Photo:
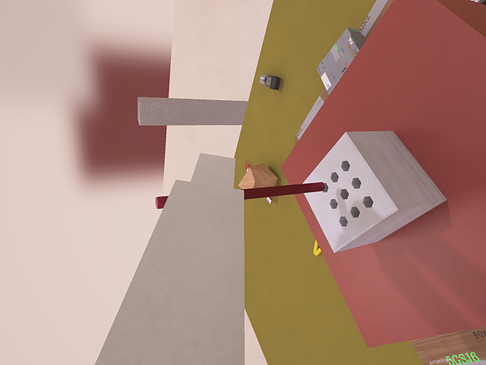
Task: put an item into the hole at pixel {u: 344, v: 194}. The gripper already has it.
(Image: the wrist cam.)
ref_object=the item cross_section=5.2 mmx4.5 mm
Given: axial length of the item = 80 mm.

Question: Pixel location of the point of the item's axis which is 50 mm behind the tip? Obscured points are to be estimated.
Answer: (230, 195)
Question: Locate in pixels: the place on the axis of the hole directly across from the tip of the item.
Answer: (327, 196)
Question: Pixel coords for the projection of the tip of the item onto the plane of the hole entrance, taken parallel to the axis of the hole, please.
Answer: (338, 184)
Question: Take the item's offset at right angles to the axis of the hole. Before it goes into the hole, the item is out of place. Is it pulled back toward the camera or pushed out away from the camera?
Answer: Pushed out
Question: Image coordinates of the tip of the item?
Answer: (321, 186)
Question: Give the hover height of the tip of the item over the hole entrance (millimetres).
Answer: 11 mm
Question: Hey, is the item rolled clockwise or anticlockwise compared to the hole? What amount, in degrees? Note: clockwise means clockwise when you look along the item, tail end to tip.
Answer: Can't tell exactly from this view: somewhere between 16° clockwise and 14° anticlockwise. A closer look or another angle would help.
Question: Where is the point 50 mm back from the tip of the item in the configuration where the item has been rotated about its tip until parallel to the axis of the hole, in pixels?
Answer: (229, 198)
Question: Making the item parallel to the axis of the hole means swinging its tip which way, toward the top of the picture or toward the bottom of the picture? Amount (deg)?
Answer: up, 1°
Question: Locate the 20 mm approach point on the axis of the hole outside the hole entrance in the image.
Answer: (313, 198)
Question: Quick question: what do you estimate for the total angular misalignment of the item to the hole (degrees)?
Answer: 2°
